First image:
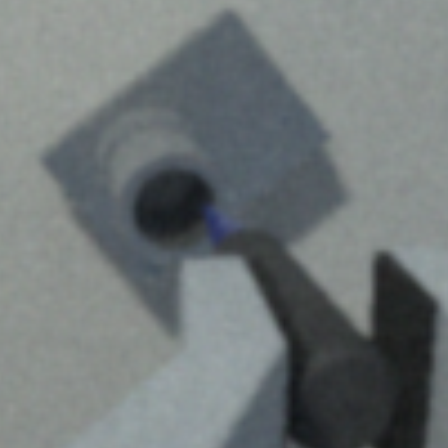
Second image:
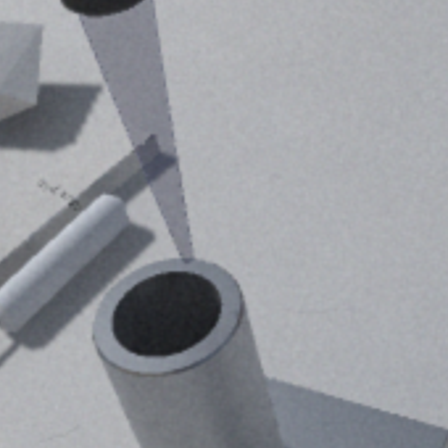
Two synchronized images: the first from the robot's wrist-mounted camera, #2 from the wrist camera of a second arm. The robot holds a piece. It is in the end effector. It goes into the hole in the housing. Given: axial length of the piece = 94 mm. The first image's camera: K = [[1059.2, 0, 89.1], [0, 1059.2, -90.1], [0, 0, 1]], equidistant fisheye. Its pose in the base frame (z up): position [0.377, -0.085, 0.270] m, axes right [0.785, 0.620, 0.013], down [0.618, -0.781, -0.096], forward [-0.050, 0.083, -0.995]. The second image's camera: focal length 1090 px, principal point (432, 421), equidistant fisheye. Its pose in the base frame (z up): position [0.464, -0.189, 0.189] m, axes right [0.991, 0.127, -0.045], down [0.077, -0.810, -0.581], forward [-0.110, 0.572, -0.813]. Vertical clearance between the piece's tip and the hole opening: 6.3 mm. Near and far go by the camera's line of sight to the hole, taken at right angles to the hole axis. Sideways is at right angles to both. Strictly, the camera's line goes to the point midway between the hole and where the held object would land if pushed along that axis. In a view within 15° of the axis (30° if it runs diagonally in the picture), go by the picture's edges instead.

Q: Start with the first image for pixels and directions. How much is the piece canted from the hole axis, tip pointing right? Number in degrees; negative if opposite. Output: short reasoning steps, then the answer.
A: Tip at (209, 210)
50 mm back along its center line: (258, 282)
If it were straight, that would be at (258, 282)
The difference has a component of 0.0 px left
At about 7.88 px/mm, that's 0.0 / 7.88 = 0.0 mm
Its rear end leans asin(0.0 / 50) = 0° that way
=> 0
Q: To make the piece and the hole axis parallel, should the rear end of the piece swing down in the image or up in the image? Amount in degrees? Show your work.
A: Tip at (209, 210)
50 mm back along its center line: (258, 282)
If it were straight, that would be at (258, 282)
The difference has a component of 0.0 px up in the image
At about 7.6 px/mm, that's 0.0 / 7.6 = 0.0 mm
Its rear end leans asin(0.0 / 50) = 0° that way
=> 0°
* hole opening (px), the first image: (175, 210)
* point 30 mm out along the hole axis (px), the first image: (194, 247)
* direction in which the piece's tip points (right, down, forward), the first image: [-0.01, 0.10, 1.00]
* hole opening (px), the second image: (166, 312)
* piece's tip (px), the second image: (188, 258)
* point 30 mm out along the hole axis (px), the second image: (108, 139)
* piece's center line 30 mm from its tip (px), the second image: (134, 73)
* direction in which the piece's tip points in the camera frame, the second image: [0.04, 0.58, 0.81]
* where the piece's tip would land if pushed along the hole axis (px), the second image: (198, 291)
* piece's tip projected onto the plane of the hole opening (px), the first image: (204, 203)
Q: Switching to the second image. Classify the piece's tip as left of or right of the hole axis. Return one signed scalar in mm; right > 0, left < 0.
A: 4.9
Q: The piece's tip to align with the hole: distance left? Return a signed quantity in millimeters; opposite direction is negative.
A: 4.9
